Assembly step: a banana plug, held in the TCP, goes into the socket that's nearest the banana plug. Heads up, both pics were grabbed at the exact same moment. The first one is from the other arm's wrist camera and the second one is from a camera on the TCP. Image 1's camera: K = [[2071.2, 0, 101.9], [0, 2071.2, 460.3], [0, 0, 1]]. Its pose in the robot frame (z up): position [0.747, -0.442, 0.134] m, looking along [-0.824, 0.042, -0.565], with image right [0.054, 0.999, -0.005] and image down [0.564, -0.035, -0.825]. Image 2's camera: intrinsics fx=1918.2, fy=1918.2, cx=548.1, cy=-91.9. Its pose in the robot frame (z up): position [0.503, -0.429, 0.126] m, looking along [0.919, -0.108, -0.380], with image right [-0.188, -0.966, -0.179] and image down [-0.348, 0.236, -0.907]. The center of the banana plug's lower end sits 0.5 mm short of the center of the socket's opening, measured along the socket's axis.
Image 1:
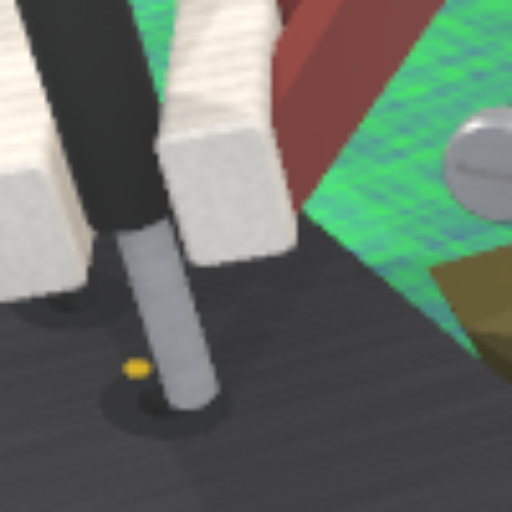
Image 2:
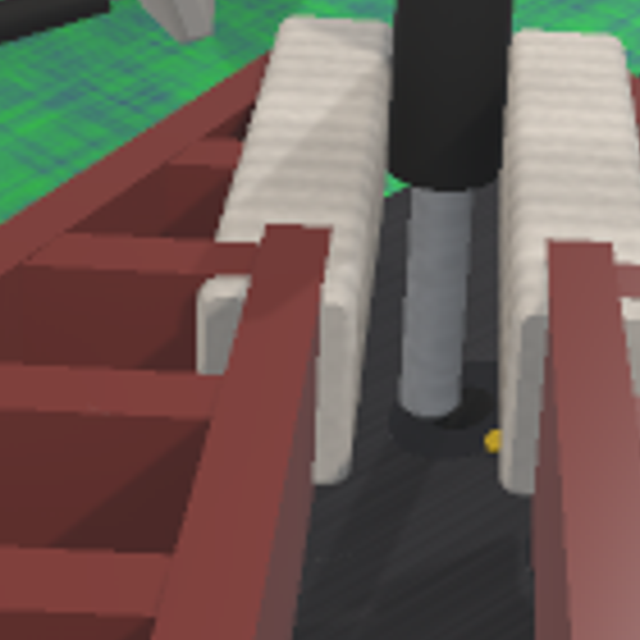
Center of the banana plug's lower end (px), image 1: (194, 398)
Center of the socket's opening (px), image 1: (165, 402)
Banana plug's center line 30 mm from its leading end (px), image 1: (90, 58)
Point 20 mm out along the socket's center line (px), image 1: (169, 169)
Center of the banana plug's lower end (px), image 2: (428, 407)
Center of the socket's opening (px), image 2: (462, 408)
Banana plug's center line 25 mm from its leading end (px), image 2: (450, 66)
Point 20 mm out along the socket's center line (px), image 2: (401, 156)
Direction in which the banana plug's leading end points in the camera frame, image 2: [-0.07, 0.95, 0.30]
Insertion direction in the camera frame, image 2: [0.18, 0.91, 0.38]
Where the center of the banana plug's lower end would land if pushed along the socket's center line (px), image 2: (430, 413)
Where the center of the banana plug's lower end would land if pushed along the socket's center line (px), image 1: (194, 404)
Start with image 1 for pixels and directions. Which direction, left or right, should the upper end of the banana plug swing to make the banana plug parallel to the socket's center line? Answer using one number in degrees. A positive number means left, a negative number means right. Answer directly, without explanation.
-15
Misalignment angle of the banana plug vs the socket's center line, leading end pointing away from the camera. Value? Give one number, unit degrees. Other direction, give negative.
4
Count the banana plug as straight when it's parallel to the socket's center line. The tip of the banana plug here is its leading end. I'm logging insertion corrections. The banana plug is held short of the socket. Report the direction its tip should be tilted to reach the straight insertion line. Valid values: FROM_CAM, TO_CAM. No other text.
TO_CAM
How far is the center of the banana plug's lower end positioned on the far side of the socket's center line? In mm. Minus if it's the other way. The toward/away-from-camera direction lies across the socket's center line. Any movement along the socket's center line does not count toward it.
0
